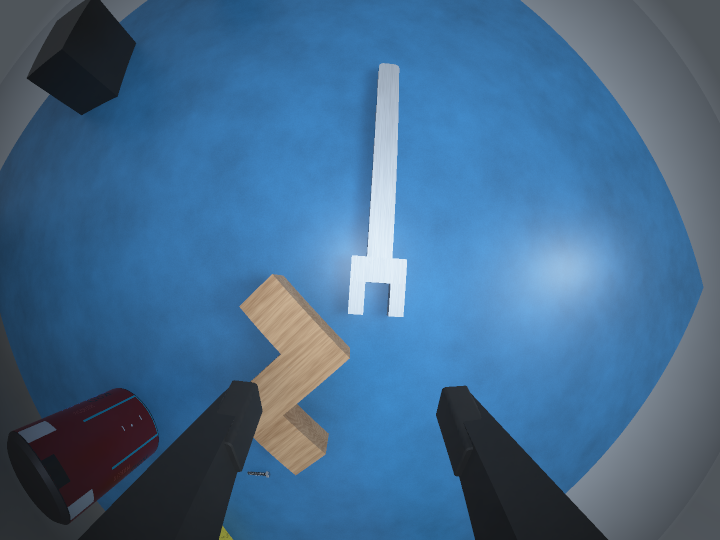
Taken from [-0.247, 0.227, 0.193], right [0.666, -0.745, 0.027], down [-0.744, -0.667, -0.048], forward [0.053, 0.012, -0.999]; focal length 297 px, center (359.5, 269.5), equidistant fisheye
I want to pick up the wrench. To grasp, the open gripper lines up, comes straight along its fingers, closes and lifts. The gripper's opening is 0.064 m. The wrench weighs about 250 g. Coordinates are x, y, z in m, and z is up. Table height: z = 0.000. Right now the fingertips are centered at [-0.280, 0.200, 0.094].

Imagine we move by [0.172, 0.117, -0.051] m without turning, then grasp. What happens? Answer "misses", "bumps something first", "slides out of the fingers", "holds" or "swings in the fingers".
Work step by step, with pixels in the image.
Open fingertips: [345, 36] and [438, 44]
Their height above the table: 0.043 m
Way in: clear.
Between the pads: nothing. They close 0.034 m short of it.
Answer: misses
